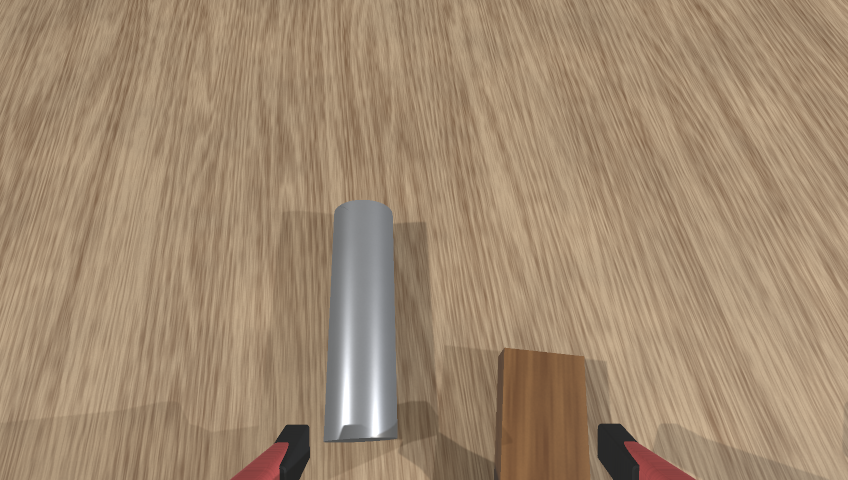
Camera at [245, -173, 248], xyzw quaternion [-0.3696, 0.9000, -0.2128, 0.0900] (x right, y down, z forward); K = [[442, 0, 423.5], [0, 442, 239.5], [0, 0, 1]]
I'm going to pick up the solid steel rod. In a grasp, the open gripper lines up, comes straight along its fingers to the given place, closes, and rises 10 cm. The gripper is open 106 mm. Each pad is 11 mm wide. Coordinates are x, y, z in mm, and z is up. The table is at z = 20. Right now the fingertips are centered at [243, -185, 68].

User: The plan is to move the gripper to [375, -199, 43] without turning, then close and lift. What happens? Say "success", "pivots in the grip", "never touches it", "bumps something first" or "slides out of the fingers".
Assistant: bumps something first

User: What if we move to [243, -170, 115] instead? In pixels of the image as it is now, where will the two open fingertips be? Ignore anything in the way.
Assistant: [222, 479] and [624, 478]

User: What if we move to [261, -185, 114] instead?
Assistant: [234, 386] and [598, 385]
